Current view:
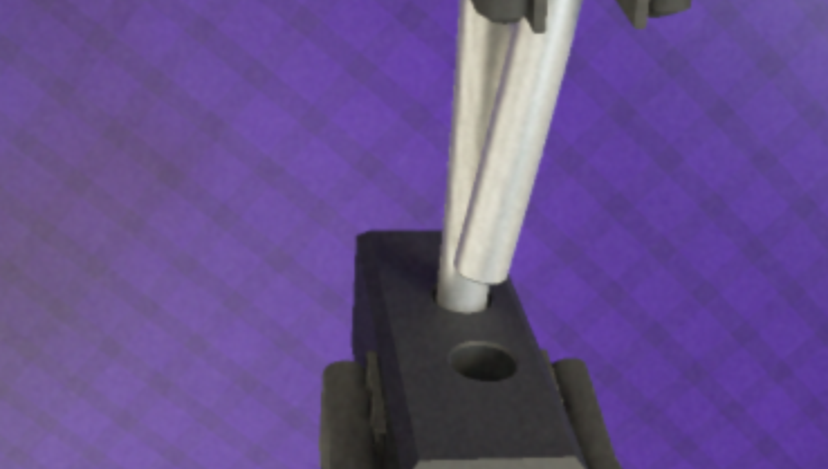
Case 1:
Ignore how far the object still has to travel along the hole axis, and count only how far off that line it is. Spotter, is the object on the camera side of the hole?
No
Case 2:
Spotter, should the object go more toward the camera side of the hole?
Yes
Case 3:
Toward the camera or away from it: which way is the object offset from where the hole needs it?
Away
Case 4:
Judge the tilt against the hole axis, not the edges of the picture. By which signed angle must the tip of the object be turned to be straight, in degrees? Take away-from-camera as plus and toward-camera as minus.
+2°
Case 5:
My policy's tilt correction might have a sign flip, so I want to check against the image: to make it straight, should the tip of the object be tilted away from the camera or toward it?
The tip should be tilted away from the camera.
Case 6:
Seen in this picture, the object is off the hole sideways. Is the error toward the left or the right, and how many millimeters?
Toward the left, 2 mm
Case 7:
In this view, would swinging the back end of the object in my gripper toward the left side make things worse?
No
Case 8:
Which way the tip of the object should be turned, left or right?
It should be turned to the right.
